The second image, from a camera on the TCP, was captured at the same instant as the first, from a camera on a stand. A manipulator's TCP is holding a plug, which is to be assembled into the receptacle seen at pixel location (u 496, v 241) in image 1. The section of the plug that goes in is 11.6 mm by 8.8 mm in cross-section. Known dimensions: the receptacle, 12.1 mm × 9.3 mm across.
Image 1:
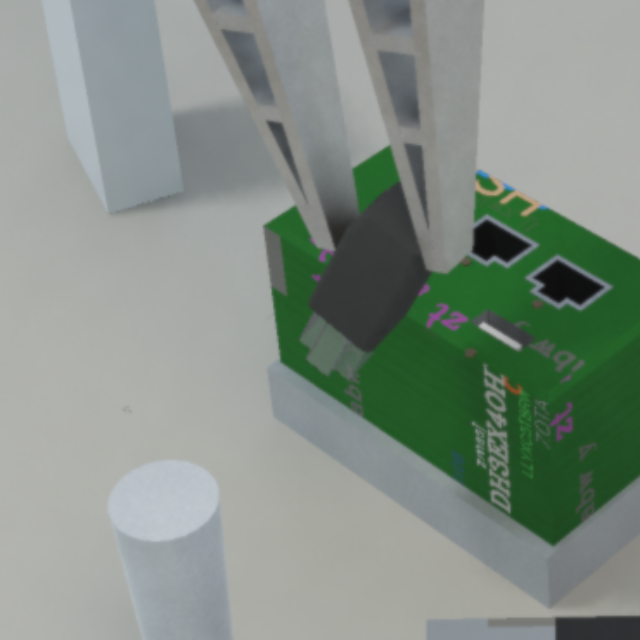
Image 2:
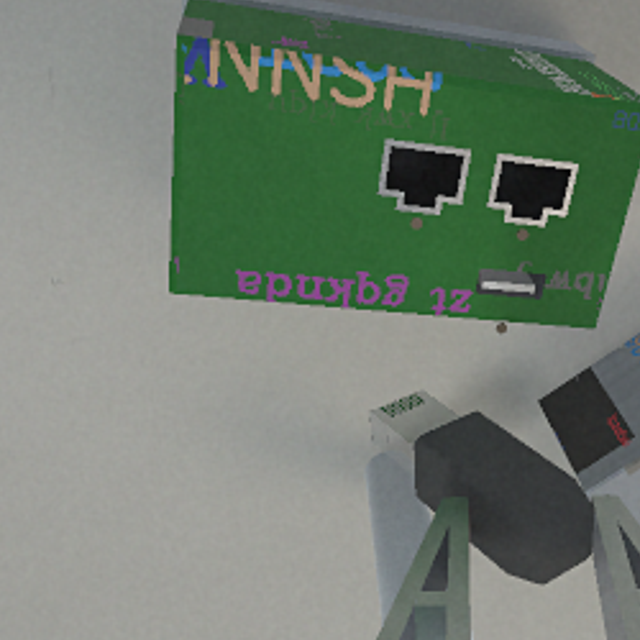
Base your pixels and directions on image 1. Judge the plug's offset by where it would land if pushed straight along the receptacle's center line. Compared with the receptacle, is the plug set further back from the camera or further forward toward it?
Further forward
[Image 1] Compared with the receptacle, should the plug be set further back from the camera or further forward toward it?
Further back
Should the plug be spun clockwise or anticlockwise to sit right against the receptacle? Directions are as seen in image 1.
clockwise
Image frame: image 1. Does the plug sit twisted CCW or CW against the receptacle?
It sits twisted 11° CCW.
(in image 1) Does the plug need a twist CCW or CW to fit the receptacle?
It needs an 11° twist CW.
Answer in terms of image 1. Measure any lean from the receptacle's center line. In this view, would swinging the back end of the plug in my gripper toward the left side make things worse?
No
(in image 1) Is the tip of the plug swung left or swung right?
It's swung left.
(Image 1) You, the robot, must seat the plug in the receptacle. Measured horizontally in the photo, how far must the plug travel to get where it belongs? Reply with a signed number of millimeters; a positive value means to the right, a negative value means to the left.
+32 mm
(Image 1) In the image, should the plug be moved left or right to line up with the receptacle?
Right
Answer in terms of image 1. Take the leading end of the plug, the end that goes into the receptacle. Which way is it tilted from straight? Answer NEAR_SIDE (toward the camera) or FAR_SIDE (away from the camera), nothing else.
FAR_SIDE
